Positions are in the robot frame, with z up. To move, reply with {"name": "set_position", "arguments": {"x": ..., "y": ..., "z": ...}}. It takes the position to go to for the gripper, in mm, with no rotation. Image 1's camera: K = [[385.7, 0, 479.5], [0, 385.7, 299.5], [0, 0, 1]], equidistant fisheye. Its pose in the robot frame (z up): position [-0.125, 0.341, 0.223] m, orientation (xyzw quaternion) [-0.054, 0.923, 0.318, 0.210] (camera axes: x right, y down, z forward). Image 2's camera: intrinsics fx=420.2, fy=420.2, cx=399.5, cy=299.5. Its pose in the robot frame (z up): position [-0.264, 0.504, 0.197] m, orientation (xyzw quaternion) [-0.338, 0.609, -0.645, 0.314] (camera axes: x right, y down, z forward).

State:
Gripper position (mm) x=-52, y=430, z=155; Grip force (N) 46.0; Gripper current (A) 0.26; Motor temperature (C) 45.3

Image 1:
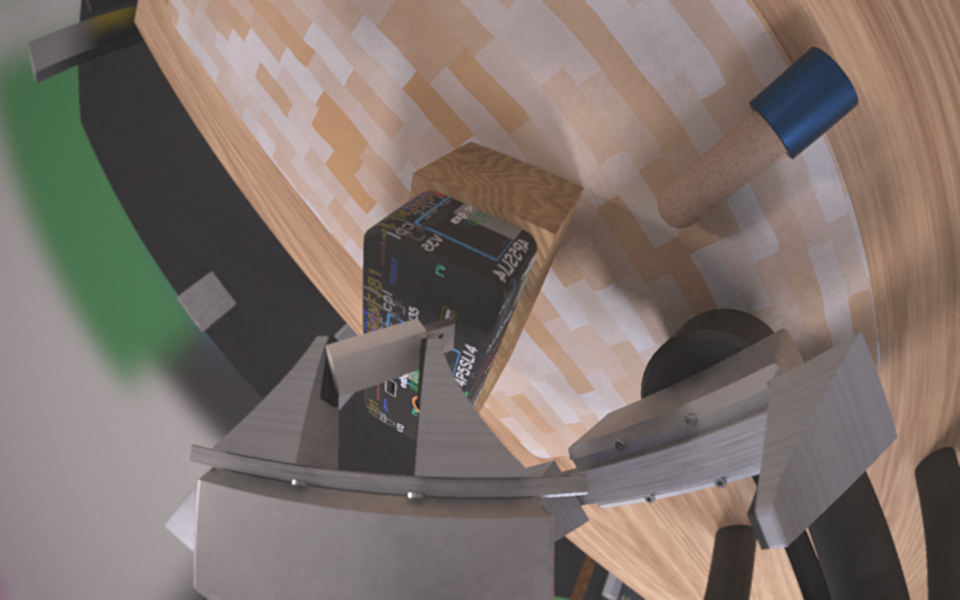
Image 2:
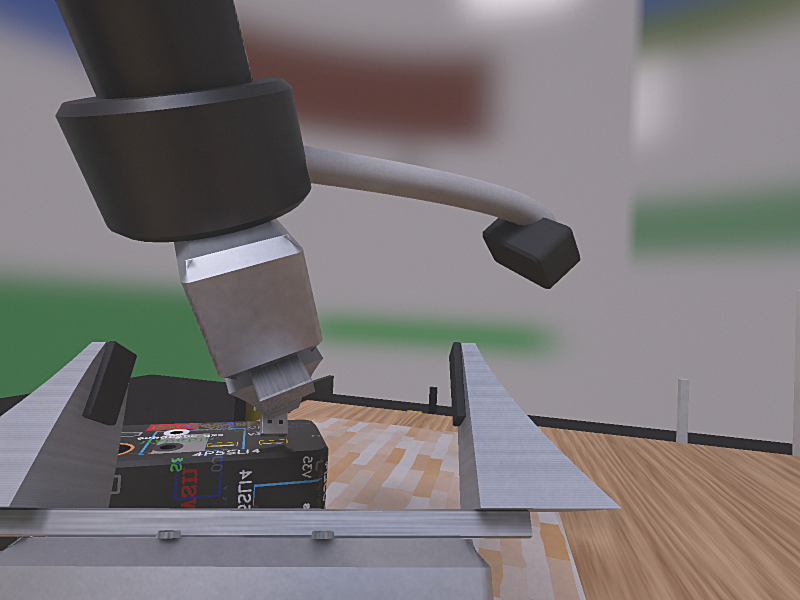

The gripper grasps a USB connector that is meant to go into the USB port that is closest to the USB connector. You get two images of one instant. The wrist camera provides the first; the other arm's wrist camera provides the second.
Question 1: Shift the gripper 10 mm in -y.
{"name": "set_position", "arguments": {"x": -52, "y": 420, "z": 155}}

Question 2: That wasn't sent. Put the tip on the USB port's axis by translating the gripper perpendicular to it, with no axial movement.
{"name": "set_position", "arguments": {"x": -48, "y": 429, "z": 155}}

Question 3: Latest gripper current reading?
0.26 A
